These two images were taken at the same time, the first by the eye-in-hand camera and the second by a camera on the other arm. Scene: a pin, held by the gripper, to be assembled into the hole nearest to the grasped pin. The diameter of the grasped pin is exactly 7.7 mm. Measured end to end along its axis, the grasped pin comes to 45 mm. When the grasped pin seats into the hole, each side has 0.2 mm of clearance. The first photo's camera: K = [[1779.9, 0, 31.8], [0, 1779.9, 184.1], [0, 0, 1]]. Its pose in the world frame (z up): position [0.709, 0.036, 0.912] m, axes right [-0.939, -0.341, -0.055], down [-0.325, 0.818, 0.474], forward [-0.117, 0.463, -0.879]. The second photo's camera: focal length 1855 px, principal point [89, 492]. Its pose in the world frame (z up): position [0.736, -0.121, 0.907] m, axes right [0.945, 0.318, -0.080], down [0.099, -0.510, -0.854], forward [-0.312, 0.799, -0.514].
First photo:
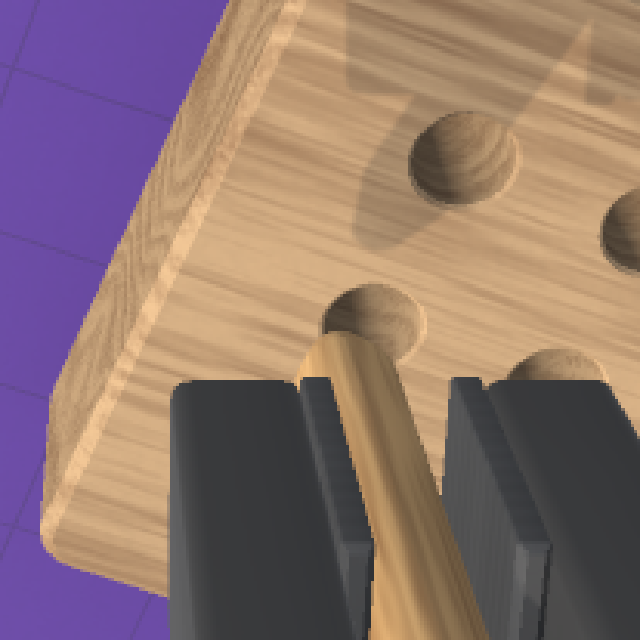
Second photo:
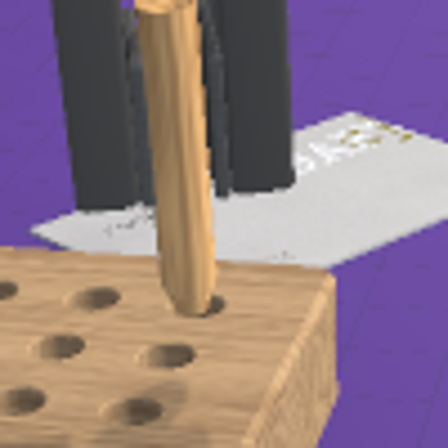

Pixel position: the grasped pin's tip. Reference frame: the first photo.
[338, 355]
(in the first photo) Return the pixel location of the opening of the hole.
[373, 328]
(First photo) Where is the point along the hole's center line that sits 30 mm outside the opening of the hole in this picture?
[423, 570]
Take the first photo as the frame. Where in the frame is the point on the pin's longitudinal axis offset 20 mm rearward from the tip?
[377, 494]
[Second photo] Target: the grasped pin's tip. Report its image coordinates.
[191, 307]
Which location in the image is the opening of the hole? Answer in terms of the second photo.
[165, 355]
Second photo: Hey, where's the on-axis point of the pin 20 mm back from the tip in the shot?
[180, 179]
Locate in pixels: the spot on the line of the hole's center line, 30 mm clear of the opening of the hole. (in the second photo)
[152, 156]
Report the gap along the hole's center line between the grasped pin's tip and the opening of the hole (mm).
9
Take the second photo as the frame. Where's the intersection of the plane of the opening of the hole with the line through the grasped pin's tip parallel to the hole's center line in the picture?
[194, 362]
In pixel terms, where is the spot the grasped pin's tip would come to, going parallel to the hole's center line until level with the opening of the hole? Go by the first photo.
[328, 297]
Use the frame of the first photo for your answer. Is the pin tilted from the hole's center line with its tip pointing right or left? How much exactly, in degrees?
3° left
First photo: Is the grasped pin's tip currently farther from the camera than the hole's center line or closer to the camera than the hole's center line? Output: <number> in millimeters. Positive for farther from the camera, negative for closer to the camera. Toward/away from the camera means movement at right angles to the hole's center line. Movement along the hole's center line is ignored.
-4
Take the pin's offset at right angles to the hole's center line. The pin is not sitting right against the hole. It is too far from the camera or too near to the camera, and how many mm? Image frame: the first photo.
Too near to the camera, by 4 mm.
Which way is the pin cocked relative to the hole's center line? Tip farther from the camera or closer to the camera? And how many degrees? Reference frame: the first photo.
6° farther
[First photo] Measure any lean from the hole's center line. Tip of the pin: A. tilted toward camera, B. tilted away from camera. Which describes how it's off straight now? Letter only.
B
